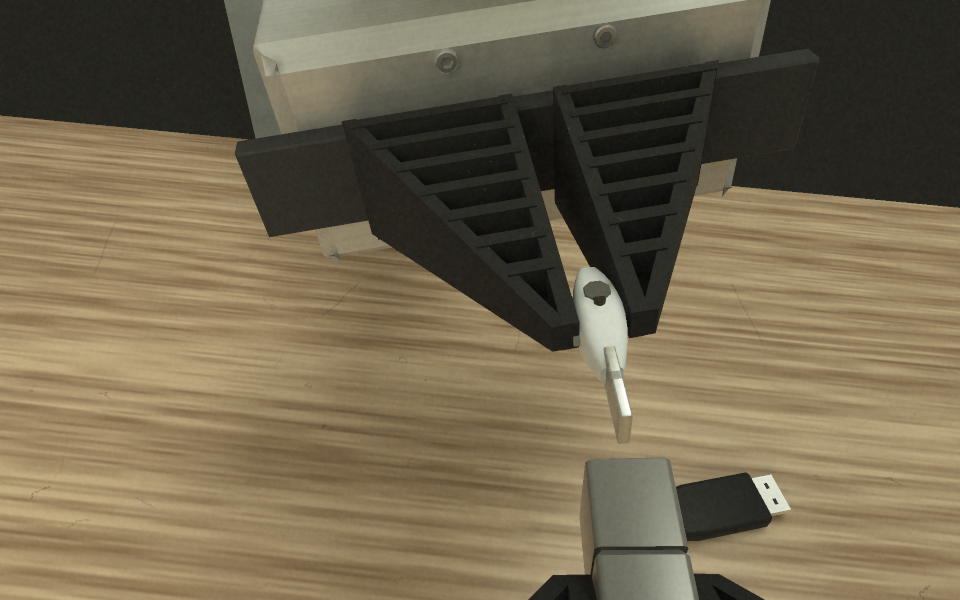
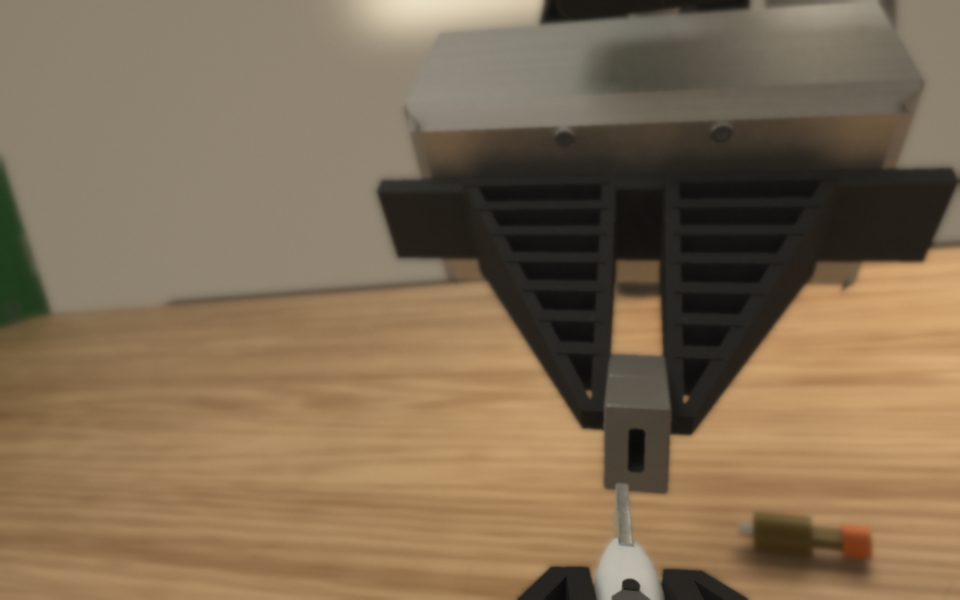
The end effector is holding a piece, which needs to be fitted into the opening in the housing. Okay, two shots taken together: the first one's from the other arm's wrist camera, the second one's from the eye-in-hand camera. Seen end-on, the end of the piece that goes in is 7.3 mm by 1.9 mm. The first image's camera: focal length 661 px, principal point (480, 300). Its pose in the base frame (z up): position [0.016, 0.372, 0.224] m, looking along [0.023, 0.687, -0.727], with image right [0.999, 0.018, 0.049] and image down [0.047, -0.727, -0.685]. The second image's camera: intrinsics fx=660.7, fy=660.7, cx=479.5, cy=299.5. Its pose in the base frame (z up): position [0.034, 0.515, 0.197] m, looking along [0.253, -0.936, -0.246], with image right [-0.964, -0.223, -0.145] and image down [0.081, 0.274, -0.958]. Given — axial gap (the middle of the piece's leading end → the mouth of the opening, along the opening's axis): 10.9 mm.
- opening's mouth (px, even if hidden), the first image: (621, 487)
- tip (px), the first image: (625, 430)
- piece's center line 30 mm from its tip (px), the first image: (592, 293)
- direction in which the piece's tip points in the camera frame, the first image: [0.04, 0.69, -0.73]
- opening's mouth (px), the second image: (636, 450)
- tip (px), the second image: (620, 502)
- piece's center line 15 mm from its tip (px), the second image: (625, 573)
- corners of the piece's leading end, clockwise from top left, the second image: (615, 481), (628, 482), (626, 523), (613, 522)
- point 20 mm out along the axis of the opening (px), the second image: (636, 524)
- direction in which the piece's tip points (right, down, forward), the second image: [0.16, -0.32, 0.93]
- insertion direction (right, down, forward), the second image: [0.22, -0.29, 0.93]
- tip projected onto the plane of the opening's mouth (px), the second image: (622, 465)
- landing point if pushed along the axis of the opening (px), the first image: (635, 497)
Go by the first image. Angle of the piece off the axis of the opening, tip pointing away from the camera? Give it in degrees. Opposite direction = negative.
-2
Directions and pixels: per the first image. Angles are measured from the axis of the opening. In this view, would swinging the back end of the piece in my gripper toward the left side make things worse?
Yes
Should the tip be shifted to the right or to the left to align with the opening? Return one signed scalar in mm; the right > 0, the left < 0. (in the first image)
-2
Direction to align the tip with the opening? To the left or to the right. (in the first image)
left
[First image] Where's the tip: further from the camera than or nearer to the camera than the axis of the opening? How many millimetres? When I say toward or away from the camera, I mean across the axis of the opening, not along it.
further, 3 mm
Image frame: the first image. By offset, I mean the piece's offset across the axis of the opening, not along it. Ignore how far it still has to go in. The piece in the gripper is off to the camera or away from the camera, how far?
Away from the camera, 3 mm.
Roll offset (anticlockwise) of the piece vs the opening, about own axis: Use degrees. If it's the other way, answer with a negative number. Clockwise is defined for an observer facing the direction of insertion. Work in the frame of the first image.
-2
